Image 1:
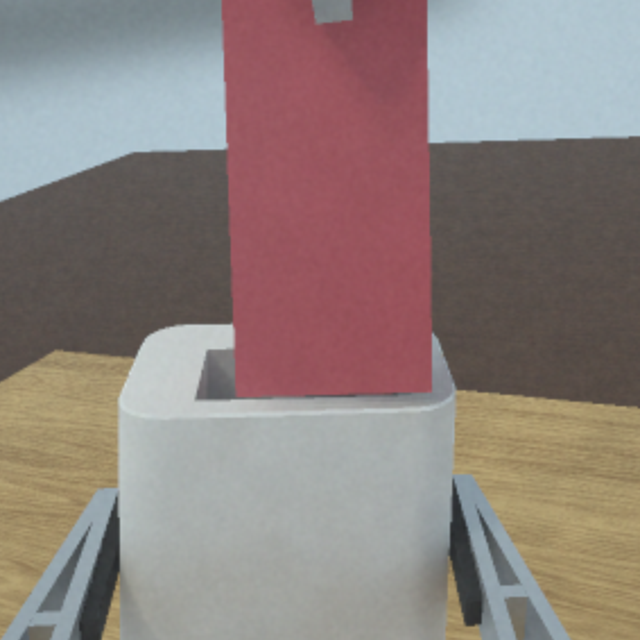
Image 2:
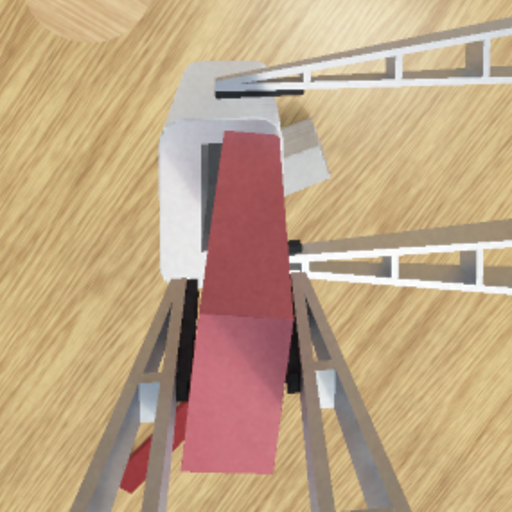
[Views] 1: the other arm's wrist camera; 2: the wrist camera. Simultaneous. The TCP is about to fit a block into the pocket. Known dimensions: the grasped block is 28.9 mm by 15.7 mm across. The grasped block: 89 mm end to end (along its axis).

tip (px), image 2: [246, 180]
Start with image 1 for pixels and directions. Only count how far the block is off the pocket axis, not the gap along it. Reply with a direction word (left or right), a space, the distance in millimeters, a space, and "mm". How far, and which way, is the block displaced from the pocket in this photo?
right 5.3 mm
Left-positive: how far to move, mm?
5.3 mm
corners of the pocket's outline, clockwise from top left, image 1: [207, 349], [398, 345], [411, 395], [194, 400]
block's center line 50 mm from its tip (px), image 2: [242, 273]
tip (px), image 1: [338, 373]
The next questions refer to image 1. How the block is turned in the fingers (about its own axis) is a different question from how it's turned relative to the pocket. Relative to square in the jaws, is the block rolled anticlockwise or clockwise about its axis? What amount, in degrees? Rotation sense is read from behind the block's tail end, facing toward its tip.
clockwise, 6°
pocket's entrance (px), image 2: [234, 197]
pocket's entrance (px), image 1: [304, 371]
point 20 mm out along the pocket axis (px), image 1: [307, 248]
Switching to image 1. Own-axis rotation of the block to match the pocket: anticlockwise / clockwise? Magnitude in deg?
anticlockwise, 6°
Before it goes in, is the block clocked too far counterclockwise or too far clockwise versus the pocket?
clockwise
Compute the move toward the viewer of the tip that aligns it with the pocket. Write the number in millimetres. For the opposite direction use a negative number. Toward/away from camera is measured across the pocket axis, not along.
-3.3
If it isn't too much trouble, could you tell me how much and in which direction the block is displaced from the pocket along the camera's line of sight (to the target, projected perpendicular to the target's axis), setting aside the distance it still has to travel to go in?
3.3 mm toward the camera
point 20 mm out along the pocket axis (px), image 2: [233, 226]
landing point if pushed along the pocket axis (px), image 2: [246, 179]
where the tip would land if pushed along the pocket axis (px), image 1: [338, 379]
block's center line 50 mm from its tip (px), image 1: [330, 51]
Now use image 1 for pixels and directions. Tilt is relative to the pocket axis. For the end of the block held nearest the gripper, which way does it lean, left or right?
left
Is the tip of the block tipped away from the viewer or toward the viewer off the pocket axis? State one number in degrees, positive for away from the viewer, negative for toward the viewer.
-1
